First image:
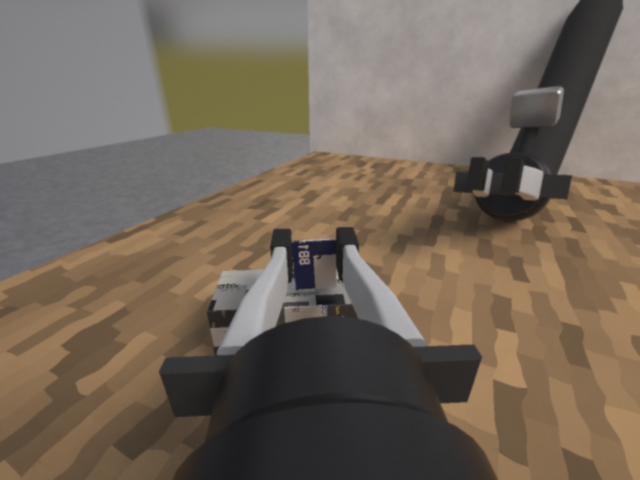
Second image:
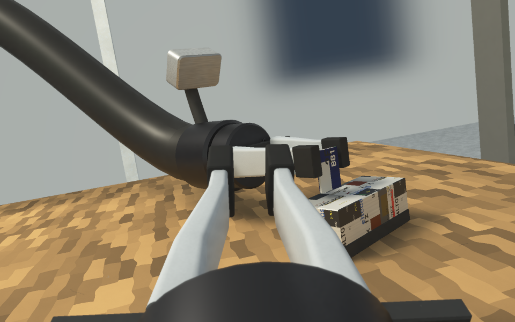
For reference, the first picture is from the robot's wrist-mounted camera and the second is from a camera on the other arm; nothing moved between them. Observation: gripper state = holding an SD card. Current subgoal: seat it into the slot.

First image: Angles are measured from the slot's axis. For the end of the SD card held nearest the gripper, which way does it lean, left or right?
left
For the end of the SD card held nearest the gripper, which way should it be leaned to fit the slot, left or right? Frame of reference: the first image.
right
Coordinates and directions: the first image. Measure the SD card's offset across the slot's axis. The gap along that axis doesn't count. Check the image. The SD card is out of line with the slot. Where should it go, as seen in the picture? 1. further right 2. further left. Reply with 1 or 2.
2
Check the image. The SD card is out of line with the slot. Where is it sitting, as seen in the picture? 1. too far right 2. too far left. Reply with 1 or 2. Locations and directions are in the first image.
1
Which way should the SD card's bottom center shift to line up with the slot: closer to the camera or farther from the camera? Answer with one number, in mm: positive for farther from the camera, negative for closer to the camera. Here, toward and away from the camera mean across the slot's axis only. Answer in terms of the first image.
-0.4
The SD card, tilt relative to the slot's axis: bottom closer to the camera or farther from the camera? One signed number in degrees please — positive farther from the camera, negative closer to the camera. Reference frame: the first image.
1
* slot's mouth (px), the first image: (297, 293)
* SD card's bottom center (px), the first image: (316, 287)
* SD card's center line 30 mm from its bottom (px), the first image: (313, 243)
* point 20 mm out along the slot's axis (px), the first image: (295, 265)
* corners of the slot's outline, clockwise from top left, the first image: (276, 293), (318, 291), (318, 294), (276, 296)
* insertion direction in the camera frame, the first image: [0.00, 0.89, 0.46]
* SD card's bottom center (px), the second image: (330, 190)
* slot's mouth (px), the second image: (339, 190)
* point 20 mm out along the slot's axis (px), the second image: (336, 166)
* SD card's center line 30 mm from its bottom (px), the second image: (326, 151)
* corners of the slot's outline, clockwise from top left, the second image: (328, 194), (347, 186), (350, 187), (331, 195)
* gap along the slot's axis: 3.7 mm
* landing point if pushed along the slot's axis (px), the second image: (331, 194)
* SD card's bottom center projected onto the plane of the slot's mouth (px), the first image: (316, 292)
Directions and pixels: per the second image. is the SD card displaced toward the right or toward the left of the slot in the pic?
toward the left
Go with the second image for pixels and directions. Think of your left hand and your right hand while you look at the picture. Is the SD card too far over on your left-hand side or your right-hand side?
It's too far over on the left-hand side.
